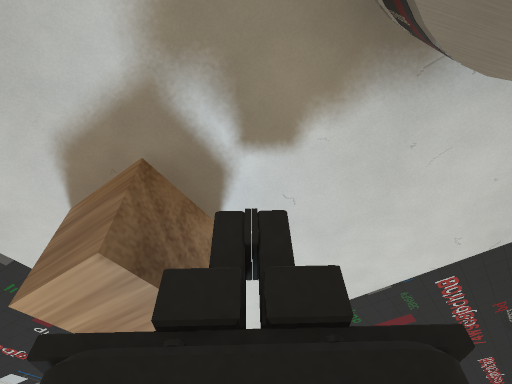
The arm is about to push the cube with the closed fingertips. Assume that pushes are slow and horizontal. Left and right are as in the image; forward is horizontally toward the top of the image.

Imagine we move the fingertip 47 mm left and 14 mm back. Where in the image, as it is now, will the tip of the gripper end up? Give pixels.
[133, 254]

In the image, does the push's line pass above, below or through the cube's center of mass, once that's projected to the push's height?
Above it

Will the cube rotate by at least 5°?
Yes
